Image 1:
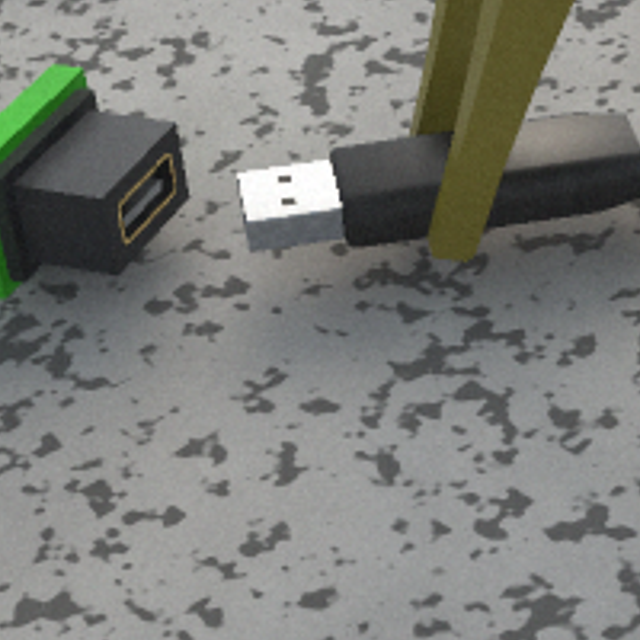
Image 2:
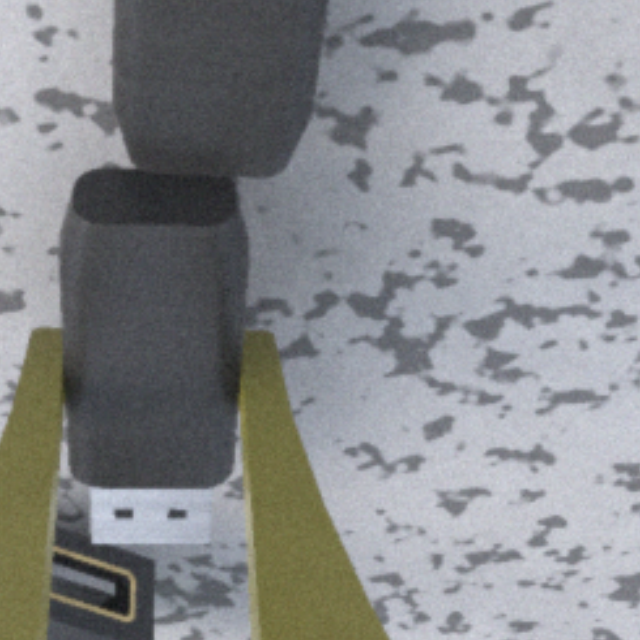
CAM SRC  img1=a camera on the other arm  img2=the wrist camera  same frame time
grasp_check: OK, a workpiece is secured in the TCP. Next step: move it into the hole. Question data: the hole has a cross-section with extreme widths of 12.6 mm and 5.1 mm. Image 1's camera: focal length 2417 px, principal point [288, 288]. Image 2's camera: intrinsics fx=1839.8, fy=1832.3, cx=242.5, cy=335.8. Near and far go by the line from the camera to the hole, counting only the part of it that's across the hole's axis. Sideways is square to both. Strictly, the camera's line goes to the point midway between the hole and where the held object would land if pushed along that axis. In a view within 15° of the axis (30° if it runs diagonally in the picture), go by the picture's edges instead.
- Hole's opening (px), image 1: [147, 198]
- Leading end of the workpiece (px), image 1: [242, 212]
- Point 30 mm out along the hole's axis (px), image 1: [362, 231]
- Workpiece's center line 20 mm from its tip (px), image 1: [402, 189]
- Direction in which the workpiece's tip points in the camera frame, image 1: [-0.99, 0.15, -0.04]
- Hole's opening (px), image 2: [80, 581]
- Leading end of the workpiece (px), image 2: [150, 526]
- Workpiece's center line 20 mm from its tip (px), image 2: [152, 409]
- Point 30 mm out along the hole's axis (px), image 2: [244, 453]
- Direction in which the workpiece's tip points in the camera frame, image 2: [-0.05, 0.63, 0.78]
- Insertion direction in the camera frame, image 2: [-0.58, 0.50, 0.64]
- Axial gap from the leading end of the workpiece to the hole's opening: 13.6 mm
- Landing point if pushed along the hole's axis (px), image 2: [80, 581]
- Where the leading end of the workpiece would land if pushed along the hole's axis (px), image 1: [147, 198]
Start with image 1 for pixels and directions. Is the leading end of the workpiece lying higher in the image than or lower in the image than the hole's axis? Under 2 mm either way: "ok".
ok
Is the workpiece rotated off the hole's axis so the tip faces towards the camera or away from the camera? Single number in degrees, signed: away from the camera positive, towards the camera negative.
-29
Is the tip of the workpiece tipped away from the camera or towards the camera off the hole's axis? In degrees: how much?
Towards, 29°
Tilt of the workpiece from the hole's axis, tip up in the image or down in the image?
Down
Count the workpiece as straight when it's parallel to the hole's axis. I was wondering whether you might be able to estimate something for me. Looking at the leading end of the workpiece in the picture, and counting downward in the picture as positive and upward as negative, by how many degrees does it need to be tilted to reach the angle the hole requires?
-17°
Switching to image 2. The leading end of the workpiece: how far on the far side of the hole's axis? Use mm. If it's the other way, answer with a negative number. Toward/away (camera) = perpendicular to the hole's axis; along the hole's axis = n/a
0.0
